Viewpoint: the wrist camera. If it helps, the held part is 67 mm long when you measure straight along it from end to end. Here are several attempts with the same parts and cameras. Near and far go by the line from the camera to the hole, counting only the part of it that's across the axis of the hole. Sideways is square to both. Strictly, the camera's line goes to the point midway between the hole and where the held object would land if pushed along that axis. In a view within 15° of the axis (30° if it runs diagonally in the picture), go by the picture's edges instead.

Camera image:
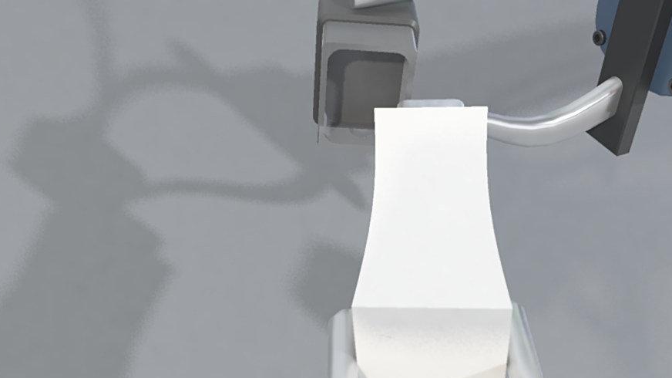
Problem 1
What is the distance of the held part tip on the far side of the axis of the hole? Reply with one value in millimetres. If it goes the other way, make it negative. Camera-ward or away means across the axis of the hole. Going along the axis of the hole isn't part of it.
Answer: 11.1
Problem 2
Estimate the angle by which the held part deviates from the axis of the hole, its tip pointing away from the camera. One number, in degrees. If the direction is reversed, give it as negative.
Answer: 0
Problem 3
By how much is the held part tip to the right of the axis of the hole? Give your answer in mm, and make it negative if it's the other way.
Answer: 13.8
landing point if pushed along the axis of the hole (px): (430, 135)

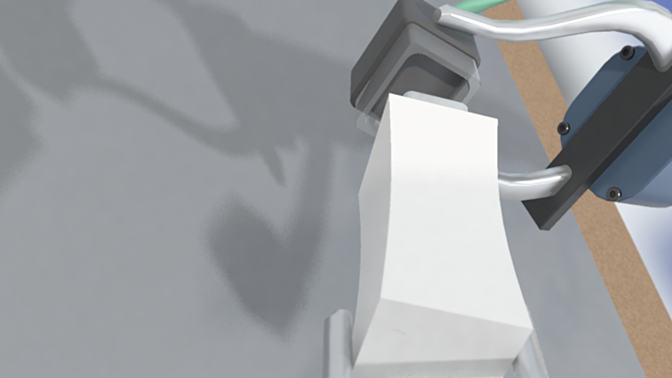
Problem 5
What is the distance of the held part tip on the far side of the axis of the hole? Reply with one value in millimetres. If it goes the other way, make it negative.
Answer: 0.3
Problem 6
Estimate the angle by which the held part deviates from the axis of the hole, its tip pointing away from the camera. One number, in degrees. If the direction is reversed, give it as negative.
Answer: -2
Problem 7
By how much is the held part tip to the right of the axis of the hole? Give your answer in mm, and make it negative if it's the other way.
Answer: 0.8
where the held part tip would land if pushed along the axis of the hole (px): (420, 105)

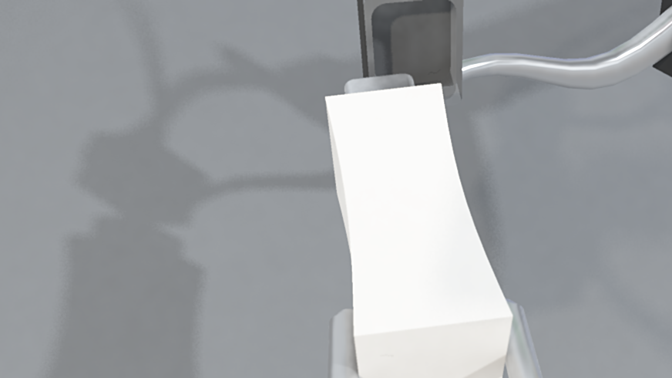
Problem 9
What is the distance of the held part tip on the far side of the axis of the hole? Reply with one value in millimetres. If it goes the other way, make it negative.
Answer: 11.8
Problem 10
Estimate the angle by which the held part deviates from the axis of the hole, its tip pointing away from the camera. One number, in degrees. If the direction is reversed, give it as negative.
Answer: -9
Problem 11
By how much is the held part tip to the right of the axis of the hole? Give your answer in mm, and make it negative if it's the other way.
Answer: -9.2
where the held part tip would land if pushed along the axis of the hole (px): (379, 107)

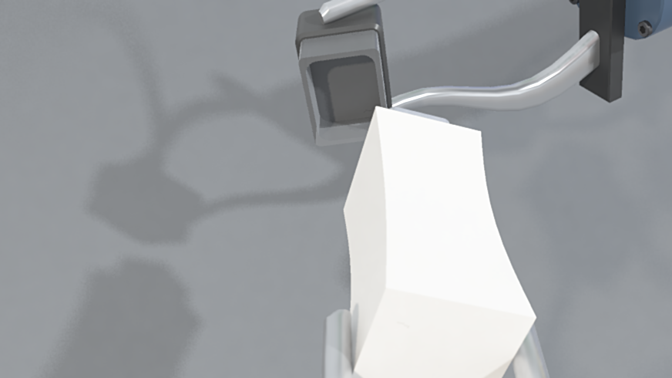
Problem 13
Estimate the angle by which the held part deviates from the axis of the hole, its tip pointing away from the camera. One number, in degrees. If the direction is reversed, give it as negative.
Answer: 3
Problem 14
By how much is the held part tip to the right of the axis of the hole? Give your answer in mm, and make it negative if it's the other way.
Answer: 14.3
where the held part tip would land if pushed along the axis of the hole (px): (400, 98)

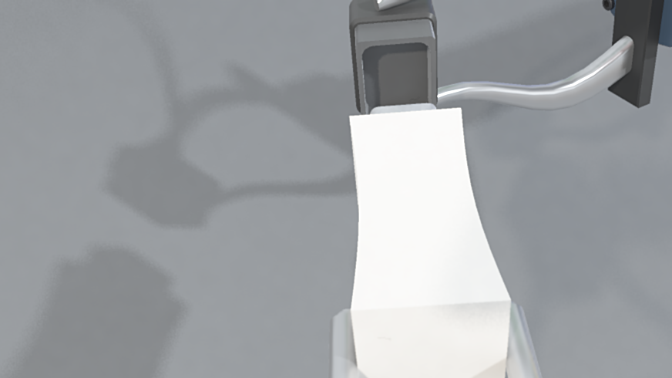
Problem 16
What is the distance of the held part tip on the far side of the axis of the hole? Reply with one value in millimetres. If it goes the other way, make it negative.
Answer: 0.0
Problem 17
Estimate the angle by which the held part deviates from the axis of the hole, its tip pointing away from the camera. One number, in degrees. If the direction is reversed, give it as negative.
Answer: 0
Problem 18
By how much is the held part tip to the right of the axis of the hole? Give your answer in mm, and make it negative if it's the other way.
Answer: 0.0
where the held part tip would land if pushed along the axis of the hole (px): (397, 86)

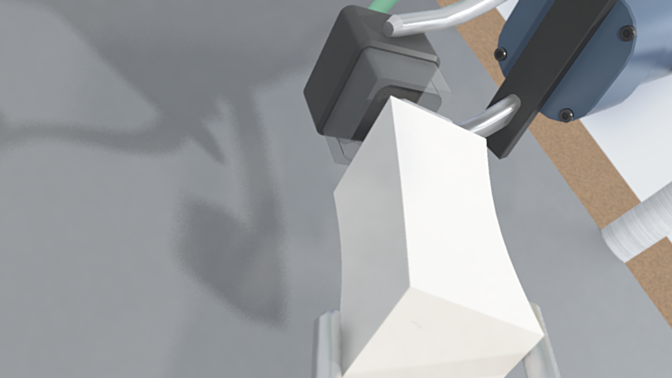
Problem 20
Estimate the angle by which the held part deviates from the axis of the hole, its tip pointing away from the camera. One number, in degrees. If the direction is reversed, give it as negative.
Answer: 17
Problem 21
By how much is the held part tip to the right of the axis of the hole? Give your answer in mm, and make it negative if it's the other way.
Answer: 1.3
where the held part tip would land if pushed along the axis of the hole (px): (397, 127)

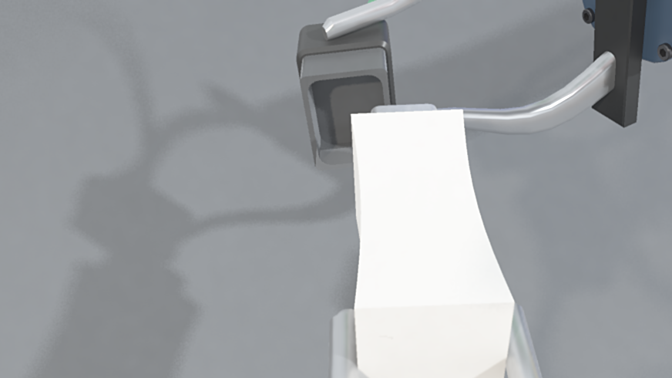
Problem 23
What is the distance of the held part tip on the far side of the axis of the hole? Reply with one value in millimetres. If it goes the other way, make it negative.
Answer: 1.2
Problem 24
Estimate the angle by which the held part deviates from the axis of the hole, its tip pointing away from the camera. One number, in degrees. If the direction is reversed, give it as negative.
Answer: 0
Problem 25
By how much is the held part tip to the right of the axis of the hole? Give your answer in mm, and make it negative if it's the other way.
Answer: 12.5
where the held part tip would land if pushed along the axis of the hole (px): (401, 122)

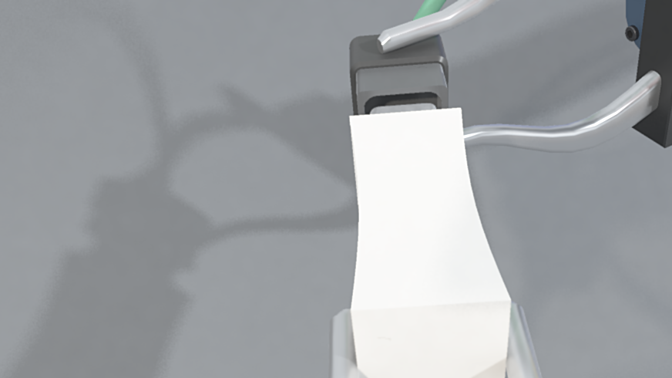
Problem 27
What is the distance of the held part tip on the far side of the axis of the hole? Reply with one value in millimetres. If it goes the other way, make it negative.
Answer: 0.0
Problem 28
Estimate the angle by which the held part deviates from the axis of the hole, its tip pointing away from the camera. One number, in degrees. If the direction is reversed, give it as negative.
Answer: 0
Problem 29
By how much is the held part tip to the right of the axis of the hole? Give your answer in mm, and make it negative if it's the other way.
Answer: -0.1
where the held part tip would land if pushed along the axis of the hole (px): (403, 138)
